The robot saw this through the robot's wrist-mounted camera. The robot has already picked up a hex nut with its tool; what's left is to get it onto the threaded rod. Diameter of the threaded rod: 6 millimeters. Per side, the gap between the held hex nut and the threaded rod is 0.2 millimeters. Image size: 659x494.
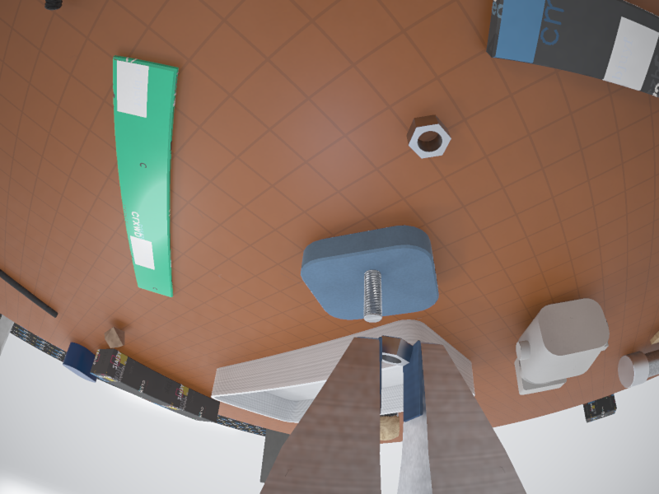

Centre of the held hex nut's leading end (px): (395, 342)
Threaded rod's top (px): (372, 318)
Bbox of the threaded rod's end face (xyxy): [363, 314, 381, 322]
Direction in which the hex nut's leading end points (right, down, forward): [0.33, -0.80, 0.51]
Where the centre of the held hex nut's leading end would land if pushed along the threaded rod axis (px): (393, 307)
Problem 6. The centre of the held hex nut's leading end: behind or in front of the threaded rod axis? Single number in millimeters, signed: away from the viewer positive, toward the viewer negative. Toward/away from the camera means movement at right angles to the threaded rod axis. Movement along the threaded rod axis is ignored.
-6.5
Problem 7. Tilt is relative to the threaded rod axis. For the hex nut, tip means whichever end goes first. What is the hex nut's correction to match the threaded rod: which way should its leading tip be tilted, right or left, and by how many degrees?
Left, 16.5 degrees
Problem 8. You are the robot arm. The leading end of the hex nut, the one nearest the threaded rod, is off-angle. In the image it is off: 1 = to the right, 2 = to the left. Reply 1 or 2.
1
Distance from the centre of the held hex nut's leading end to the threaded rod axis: 9.3 mm
